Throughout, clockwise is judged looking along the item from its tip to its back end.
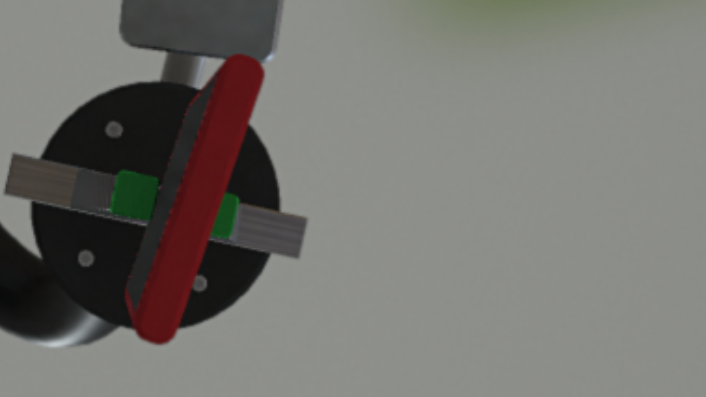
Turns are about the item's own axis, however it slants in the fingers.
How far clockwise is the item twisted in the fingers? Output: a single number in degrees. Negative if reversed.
+7
